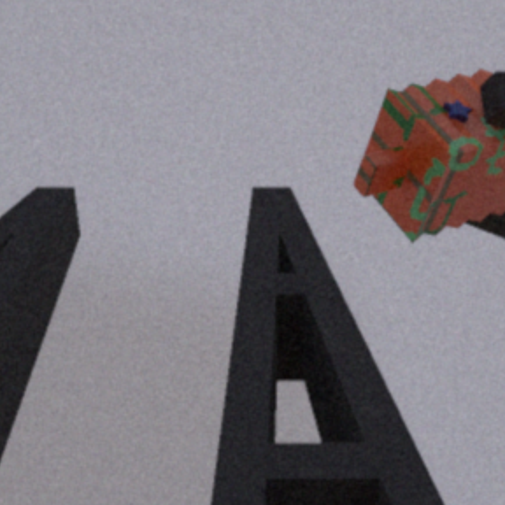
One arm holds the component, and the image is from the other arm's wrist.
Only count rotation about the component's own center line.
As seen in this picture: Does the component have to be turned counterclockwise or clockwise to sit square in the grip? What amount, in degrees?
19 degrees clockwise
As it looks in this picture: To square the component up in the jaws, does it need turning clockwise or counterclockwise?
Clockwise
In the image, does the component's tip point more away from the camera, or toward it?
Toward
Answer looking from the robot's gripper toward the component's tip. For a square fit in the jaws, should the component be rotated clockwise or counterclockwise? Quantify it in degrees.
19 degrees counterclockwise
